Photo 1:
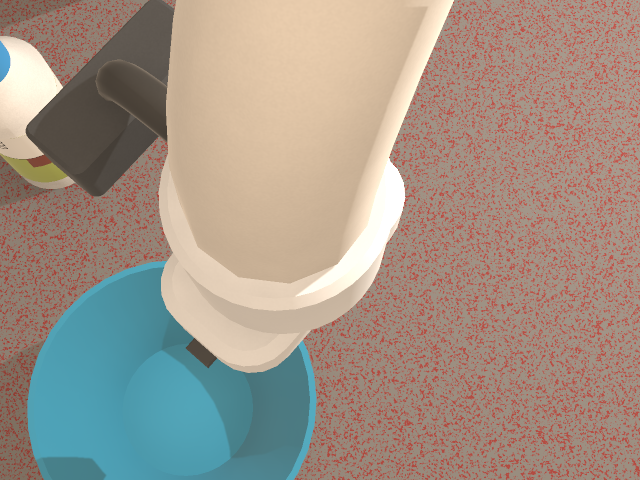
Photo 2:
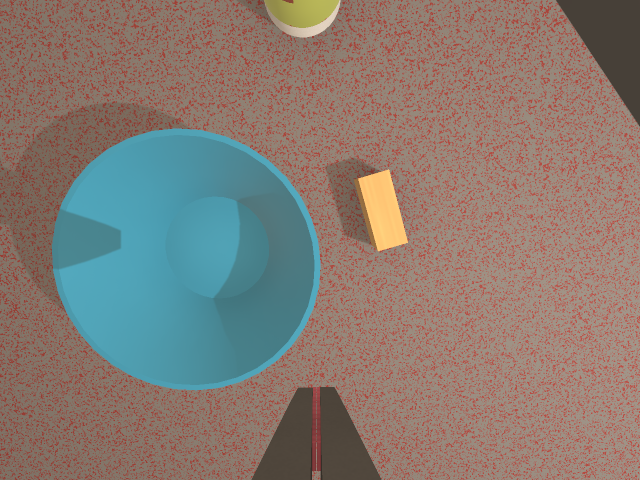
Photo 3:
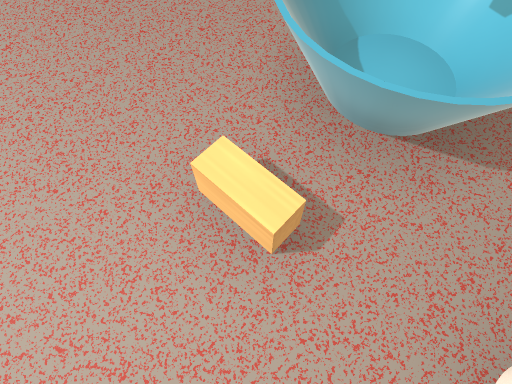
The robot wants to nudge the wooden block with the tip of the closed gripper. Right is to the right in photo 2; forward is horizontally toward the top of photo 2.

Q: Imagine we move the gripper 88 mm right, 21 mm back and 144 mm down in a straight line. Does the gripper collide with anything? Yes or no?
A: No
